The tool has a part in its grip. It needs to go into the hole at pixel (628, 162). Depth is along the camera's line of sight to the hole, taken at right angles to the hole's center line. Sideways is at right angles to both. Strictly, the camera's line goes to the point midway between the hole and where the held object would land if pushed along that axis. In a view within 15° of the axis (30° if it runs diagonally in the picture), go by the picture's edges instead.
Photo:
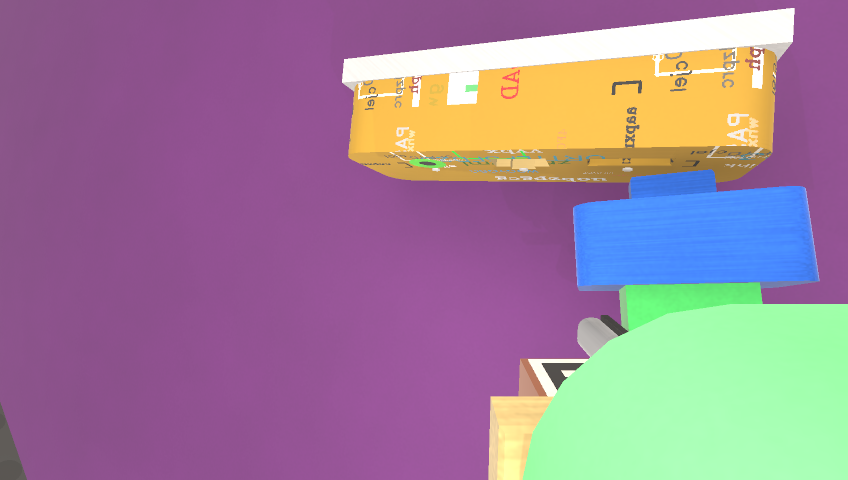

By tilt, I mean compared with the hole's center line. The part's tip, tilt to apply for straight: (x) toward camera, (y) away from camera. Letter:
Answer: x

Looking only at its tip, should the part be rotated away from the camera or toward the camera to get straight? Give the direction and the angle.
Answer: Toward the camera, 4°

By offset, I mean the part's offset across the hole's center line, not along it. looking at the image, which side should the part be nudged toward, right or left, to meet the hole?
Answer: left

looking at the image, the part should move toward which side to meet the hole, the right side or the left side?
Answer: the left side

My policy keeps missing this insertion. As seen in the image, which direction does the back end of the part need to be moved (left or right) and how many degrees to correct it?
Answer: Left, 7 degrees
